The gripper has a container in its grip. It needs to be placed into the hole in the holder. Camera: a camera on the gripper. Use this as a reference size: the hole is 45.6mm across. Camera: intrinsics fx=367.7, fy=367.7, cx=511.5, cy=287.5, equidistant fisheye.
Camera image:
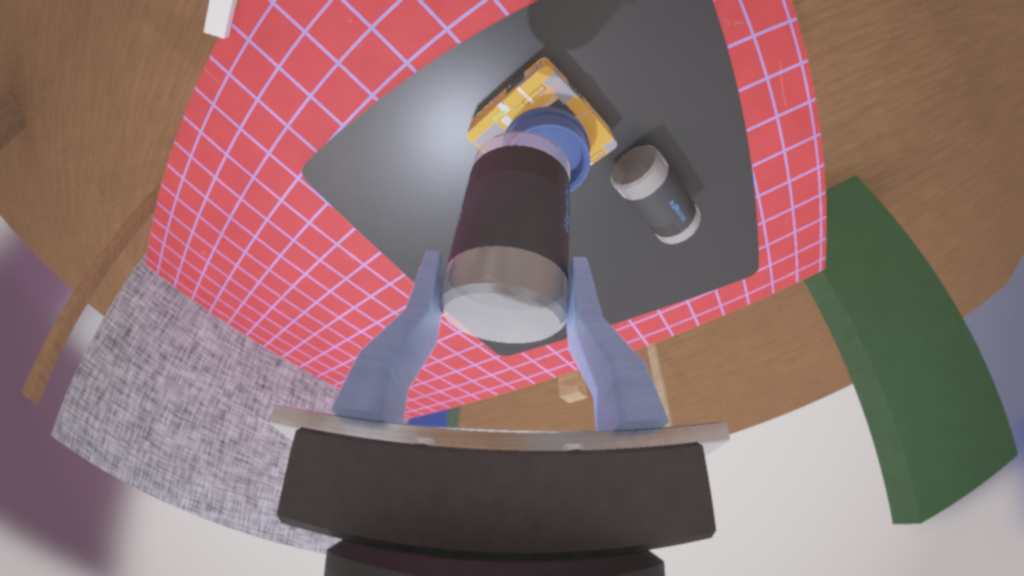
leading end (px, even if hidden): (521, 167)
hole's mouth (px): (548, 163)
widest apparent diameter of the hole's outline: 74 px
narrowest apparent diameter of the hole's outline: 63 px
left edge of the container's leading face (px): (479, 167)
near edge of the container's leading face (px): (516, 132)
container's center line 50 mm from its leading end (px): (509, 260)
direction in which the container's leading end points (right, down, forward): [0.11, -0.87, 0.49]
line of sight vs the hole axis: 30°
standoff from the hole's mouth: 57.6 mm
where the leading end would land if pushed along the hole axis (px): (521, 118)
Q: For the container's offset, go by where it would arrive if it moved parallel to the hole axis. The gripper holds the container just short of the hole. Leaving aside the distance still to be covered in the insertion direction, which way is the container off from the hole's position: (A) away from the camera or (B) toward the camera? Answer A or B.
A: B
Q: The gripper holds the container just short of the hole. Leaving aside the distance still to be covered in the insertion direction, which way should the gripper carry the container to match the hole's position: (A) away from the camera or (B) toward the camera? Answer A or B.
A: A
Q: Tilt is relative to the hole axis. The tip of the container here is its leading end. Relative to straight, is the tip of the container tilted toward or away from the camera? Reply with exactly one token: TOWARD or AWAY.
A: TOWARD
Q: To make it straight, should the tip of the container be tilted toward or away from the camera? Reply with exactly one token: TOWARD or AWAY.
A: AWAY
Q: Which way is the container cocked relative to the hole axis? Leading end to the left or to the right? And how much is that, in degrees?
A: right, 6°
